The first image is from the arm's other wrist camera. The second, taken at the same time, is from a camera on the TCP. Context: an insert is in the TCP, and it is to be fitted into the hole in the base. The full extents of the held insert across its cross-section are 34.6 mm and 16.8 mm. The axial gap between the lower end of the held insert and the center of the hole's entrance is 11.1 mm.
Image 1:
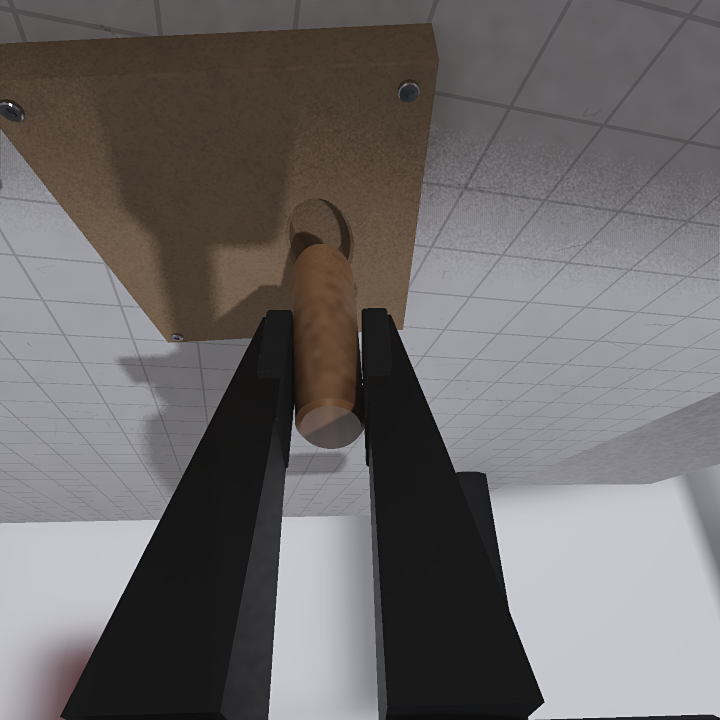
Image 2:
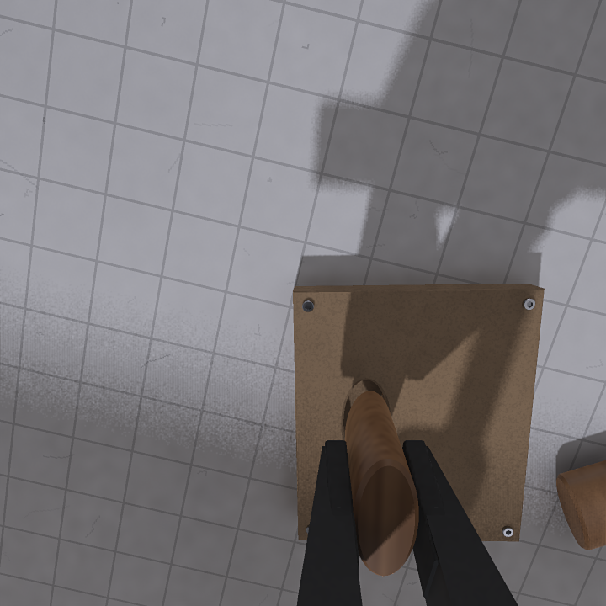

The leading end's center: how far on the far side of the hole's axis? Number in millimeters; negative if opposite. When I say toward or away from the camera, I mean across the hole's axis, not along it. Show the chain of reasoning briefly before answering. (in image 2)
Image 2: leading end at [368, 434], hole at [366, 423]
Image 1: leading end at [323, 281], hole at [320, 245]
Let g be the gap along the axis, d the offset away from image 2's camera, and s the offset to the right in image 2
s ≈ -0.1 mm
In image 2 it looks 3.8 mm out along the axis: 0.48 g + 0.88 d = 3.8
In image 1 it looks 9.6 mm out along the axis: 0.77 g - 0.6 d + 0.19 s = 9.6
Solving: g = 11.1 mm, d = -1.8 mm
So: -1.8
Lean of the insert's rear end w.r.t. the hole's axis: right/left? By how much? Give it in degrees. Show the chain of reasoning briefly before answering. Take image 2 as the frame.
Leading end at [368, 434]
30 mm back along its center line: [379, 488]
If it were straight, that would be at [381, 488]
The difference has a component of 2.2 px left
At about 3.51 px/mm, that's 2.2 / 3.51 = 0.6 mm
Its rear end leans asin(0.6 / 30) = 1° that way, so its leading end points right
So: left, 1°
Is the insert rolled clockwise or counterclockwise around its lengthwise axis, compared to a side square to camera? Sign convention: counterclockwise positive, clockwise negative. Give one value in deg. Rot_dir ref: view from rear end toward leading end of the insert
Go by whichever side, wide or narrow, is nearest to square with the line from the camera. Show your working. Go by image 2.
Across its leading end, its midline runs from [348, 434] to [388, 435]
Square to the camera, that would run from [348, 438] to [388, 431]
So it's rolled about 12° clockwise
So: -12
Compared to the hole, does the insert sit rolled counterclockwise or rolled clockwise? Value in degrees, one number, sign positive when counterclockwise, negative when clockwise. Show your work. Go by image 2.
Across its leading end, its midline runs from [348, 434] to [388, 435]
Matched to the hole, that would run from [348, 434] to [388, 434]
So it's rolled about 1° clockwise
So: -1
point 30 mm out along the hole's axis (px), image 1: [322, 338]
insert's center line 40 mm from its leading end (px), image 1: [330, 417]
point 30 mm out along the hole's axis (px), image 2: [377, 470]
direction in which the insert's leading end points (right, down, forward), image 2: [0.05, -0.20, 0.98]
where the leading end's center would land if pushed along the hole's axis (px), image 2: [364, 419]
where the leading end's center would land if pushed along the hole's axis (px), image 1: [322, 249]
